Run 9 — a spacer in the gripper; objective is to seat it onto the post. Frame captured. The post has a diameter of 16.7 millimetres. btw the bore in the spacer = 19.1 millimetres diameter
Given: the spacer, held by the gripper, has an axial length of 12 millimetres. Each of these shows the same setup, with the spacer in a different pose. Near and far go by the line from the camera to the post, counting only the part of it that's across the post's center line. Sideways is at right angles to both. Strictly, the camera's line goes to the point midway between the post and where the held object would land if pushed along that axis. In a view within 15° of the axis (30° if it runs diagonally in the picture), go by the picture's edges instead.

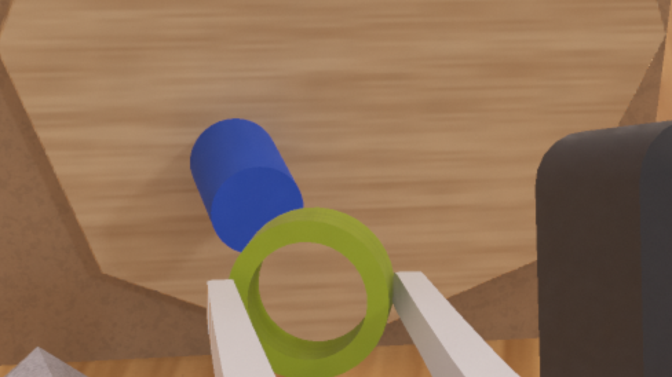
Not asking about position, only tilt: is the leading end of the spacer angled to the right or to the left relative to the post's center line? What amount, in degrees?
12 deg right

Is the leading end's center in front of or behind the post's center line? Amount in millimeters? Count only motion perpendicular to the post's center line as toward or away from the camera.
3 mm behind

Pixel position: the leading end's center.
(316, 284)

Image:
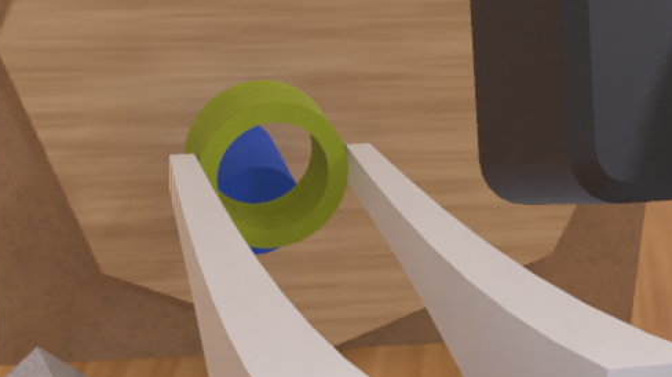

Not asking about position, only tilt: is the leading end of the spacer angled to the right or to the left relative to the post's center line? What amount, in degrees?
2 deg left

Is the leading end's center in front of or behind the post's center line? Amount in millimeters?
12 mm in front

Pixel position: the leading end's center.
(257, 151)

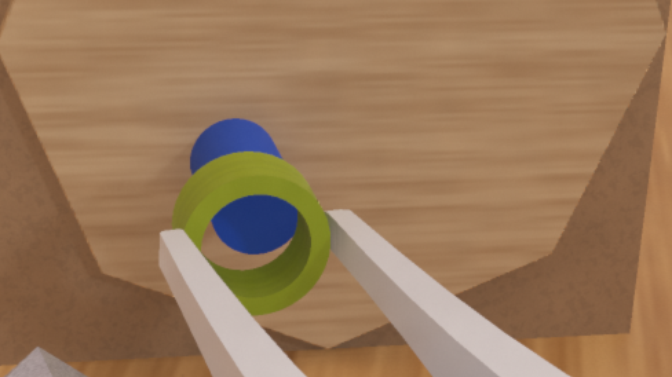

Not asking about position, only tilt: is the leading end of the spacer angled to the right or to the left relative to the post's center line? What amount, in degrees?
0 deg

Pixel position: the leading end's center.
(244, 220)

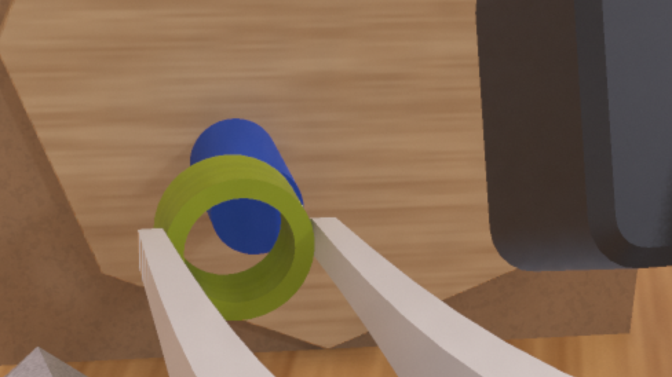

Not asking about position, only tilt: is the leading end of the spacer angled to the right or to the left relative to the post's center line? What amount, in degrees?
1 deg left

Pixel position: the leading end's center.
(227, 224)

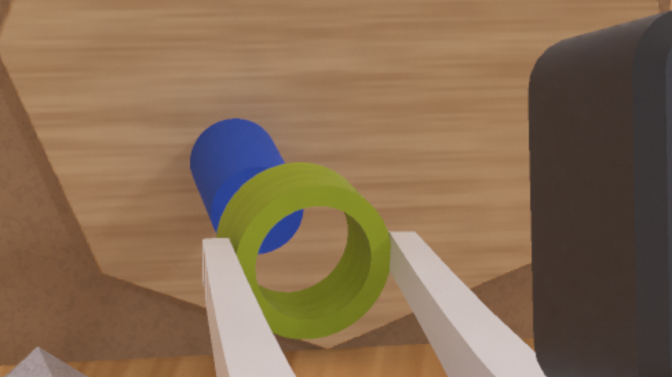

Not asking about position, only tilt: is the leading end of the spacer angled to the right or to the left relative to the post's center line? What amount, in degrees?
6 deg left

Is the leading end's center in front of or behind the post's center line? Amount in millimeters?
5 mm in front

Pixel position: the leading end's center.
(292, 237)
